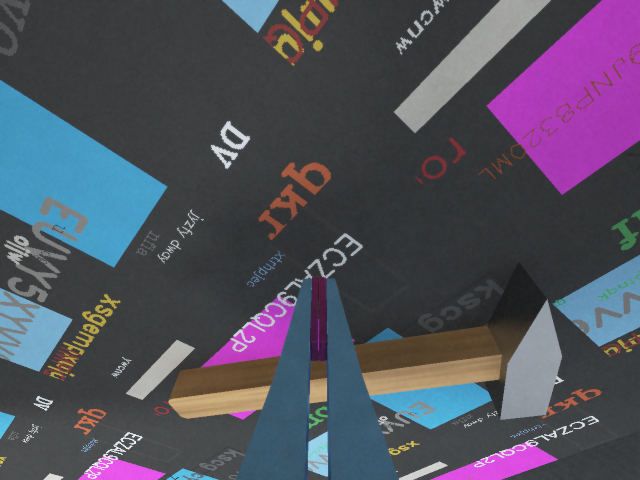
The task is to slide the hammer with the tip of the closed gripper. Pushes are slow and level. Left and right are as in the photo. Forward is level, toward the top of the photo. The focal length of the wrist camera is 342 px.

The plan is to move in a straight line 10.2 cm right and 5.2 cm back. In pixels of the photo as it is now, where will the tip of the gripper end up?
(544, 371)

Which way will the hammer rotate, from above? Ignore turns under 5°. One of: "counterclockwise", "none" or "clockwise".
clockwise

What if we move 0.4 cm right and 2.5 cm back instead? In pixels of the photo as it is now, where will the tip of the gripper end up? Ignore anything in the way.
(328, 332)

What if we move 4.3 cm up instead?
(318, 400)
